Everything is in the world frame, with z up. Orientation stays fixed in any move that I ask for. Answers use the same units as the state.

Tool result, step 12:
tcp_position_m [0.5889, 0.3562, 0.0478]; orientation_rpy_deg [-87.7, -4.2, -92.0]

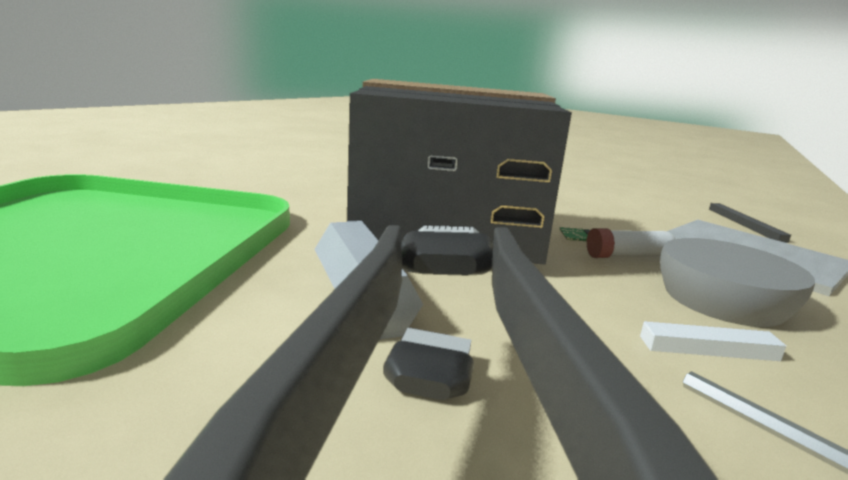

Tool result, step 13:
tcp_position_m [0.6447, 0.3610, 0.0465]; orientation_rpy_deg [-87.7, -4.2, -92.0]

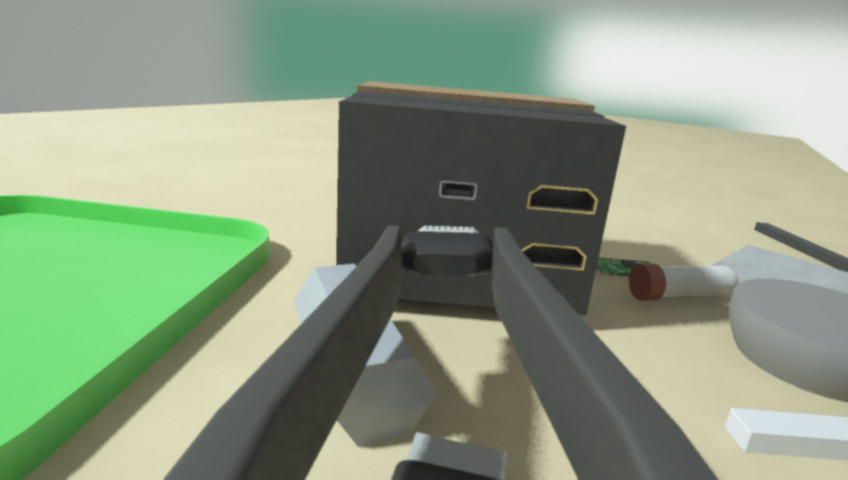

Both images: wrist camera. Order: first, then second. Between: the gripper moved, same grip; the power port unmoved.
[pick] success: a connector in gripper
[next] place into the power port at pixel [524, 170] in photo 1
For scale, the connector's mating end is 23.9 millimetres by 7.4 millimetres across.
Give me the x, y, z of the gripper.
[0.6447, 0.3610, 0.0465]

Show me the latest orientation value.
[-87.7, -4.2, -92.0]

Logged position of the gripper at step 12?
[0.5889, 0.3562, 0.0478]
